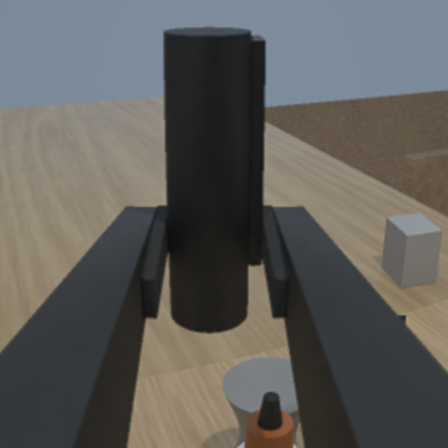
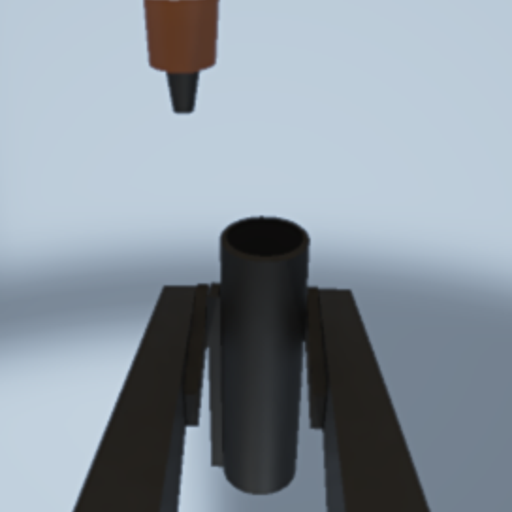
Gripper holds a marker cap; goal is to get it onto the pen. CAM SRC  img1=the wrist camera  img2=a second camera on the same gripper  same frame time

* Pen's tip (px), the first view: (271, 396)
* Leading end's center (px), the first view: (209, 313)
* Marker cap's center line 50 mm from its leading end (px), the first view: (207, 67)
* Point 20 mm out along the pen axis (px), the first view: (275, 322)
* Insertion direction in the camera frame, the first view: [-0.01, 0.98, 0.18]
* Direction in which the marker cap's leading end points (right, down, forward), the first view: [0.00, 0.98, 0.18]
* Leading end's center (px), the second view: (264, 236)
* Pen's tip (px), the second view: (183, 110)
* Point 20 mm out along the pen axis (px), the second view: (186, 221)
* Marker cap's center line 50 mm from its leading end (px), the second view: (260, 446)
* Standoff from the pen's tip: 22.6 mm
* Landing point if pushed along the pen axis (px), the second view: (267, 112)
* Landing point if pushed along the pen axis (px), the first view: (210, 398)

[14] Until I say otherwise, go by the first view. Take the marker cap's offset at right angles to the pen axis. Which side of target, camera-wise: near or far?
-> Near.

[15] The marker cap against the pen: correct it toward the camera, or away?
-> away

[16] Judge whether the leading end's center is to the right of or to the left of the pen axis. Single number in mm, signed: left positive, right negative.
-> +13.4
